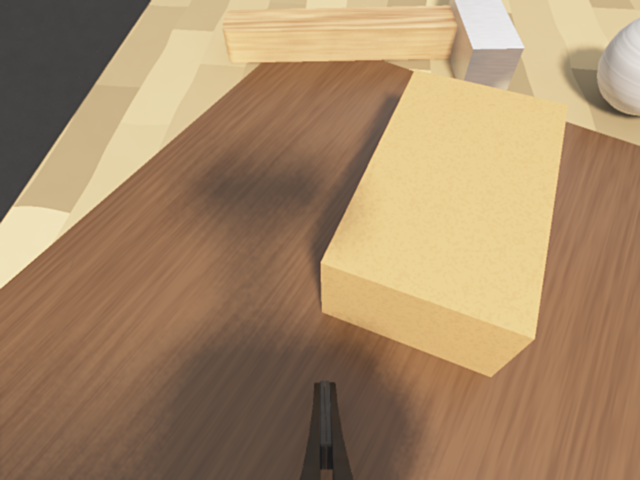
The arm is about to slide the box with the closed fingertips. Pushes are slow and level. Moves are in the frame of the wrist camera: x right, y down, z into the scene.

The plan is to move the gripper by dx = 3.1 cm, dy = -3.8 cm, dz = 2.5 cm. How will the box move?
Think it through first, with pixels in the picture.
The push goes from (325, 390) to (396, 283).
In the picture, it goes mostly up.
The center of mass is at (448, 205). Projected to the push's height, it's at (444, 214).
The push's line passes through the center of mass.
Pushing up, through the center of mass, slides it with almost no turn.
Answer: It slides along with almost no turn.

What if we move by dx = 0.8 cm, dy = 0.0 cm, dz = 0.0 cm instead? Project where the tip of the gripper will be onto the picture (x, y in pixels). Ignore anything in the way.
(345, 390)

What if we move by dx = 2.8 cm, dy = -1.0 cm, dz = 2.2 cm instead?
(389, 349)

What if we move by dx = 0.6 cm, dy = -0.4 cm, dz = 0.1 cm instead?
(341, 380)

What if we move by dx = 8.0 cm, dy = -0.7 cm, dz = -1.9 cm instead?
(568, 388)
